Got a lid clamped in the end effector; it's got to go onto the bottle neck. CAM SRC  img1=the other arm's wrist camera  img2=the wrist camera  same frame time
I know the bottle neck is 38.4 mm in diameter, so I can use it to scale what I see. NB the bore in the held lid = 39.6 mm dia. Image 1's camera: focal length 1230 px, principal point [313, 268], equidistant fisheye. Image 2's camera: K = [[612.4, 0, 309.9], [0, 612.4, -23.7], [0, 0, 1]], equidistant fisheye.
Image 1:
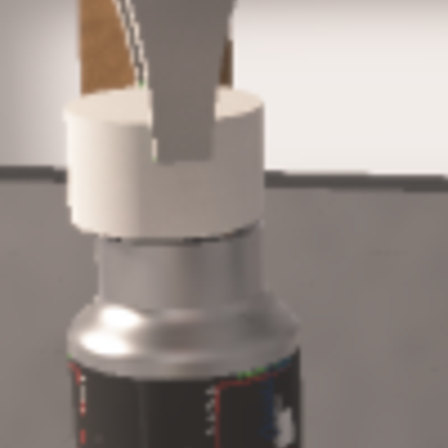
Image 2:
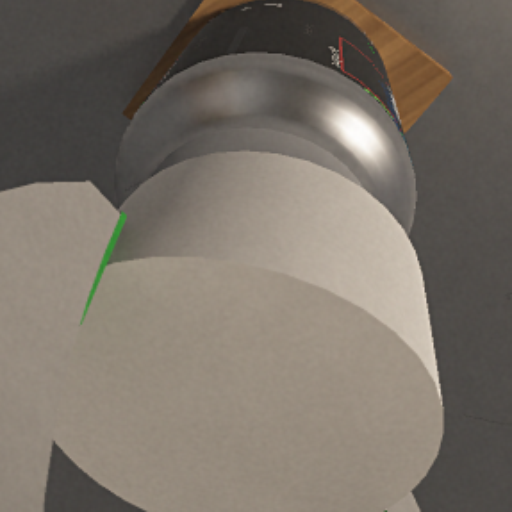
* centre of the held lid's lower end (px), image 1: [167, 212]
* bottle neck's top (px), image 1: [179, 222]
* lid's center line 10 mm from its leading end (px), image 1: [166, 169]
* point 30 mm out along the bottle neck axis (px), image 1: [175, 91]
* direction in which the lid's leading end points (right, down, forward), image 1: [0.00, 0.95, 0.32]
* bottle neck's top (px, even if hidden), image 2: [244, 292]
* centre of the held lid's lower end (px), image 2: [258, 296]
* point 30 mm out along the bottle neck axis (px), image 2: [211, 463]
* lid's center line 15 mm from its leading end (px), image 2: [239, 368]
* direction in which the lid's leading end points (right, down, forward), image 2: [0.07, -0.10, 0.99]
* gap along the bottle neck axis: 2.6 mm
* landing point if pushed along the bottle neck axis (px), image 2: [260, 285]
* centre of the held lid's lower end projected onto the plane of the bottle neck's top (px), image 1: [168, 223]

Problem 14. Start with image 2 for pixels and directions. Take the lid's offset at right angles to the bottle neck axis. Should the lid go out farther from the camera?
Yes

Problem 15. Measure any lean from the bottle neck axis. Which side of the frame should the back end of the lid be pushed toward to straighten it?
Right

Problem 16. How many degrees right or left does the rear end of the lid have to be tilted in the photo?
3° right.

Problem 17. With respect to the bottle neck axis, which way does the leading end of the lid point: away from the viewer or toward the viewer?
away

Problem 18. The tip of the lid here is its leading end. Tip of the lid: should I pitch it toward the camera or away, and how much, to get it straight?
Toward, 4°

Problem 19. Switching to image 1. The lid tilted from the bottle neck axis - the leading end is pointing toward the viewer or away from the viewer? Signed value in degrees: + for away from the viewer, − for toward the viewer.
+5
